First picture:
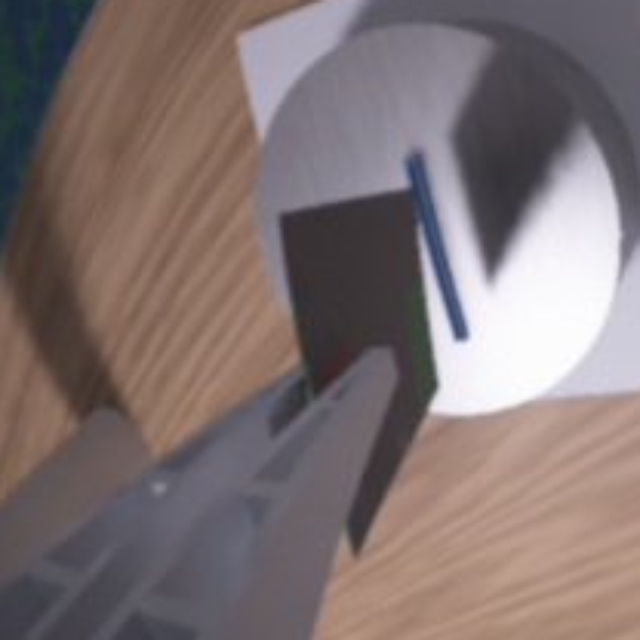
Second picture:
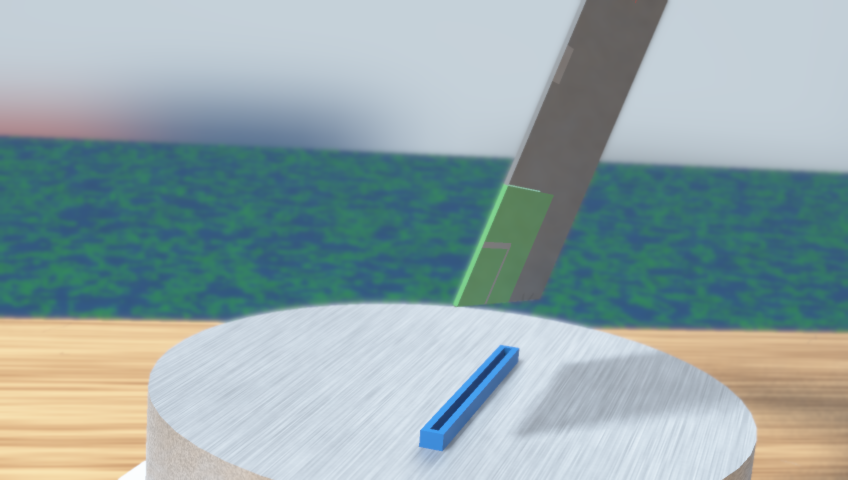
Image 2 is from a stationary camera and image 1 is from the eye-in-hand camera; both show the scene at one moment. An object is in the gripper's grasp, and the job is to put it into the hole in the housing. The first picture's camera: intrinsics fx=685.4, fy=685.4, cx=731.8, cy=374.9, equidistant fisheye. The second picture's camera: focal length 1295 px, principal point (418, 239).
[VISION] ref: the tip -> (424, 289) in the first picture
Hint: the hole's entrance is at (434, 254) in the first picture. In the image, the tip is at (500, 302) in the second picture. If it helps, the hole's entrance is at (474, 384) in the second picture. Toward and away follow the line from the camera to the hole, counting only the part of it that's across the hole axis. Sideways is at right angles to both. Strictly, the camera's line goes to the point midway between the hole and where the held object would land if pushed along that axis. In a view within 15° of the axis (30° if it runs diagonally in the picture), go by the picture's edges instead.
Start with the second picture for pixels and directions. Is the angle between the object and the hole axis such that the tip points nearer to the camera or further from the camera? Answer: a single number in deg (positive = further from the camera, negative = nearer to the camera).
-6
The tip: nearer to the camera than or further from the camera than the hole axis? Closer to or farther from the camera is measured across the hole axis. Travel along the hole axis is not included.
Nearer
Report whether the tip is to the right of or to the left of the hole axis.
Right
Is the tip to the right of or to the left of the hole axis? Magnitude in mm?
Right, 3.5 mm
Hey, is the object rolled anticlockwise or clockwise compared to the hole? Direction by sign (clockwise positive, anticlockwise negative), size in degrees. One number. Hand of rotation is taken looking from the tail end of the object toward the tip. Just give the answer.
6
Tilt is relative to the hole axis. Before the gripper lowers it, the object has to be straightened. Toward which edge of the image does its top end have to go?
Left
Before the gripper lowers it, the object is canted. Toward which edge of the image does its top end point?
Right
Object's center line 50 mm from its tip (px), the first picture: (373, 337)
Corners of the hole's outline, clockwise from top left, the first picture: (408, 165), (413, 164), (461, 336), (456, 337)
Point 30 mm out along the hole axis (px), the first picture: (387, 297)
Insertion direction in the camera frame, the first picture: [0.02, -0.50, 0.87]
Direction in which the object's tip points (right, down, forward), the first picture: [-0.23, -0.30, 0.93]
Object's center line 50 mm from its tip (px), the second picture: (603, 59)
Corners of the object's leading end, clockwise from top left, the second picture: (454, 305), (534, 298), (538, 300), (459, 307)
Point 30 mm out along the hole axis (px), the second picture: (488, 238)
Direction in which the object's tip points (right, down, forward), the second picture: [-0.38, 0.92, 0.12]
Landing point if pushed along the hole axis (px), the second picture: (491, 394)
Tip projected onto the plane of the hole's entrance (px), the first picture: (450, 263)
